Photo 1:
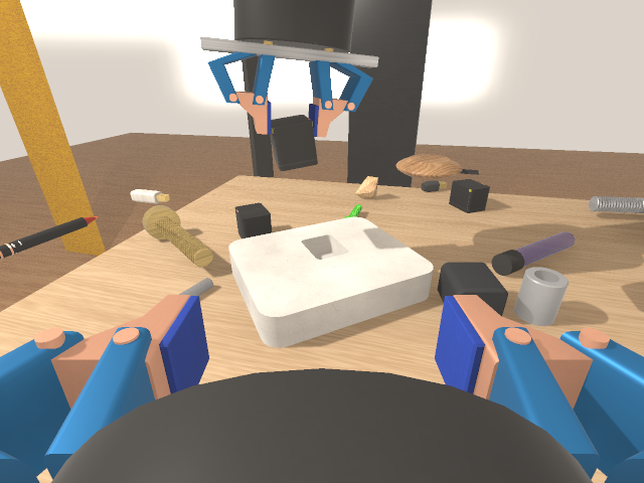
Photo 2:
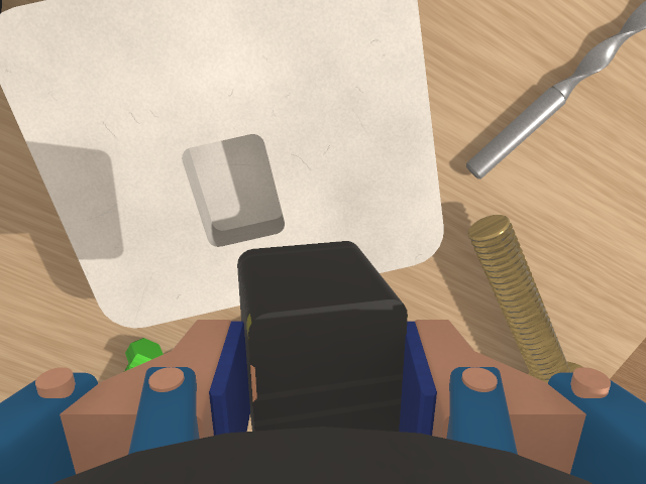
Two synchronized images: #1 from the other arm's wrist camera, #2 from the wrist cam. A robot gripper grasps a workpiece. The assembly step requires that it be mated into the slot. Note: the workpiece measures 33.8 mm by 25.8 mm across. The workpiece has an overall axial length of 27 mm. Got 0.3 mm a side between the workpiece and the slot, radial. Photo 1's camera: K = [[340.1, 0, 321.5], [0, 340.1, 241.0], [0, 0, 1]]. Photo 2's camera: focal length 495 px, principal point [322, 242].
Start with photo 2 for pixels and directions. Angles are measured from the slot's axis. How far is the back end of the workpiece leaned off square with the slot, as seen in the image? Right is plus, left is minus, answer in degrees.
7°
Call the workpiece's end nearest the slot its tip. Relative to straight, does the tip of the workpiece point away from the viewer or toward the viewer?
away
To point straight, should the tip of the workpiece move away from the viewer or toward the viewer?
toward
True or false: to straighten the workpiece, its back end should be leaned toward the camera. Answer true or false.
false
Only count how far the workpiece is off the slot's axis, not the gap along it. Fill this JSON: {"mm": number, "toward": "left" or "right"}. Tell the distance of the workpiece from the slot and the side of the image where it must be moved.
{"mm": 18.5, "toward": "left"}
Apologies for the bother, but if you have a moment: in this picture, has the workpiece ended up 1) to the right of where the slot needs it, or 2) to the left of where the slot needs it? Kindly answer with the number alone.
1
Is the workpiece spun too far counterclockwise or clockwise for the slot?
Clockwise
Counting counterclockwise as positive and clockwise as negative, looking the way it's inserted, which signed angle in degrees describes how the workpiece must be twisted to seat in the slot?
12°
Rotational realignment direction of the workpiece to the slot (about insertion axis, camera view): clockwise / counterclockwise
counterclockwise
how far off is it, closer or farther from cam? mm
farther, 8.1 mm
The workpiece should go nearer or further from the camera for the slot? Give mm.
Nearer, 8.1 mm.
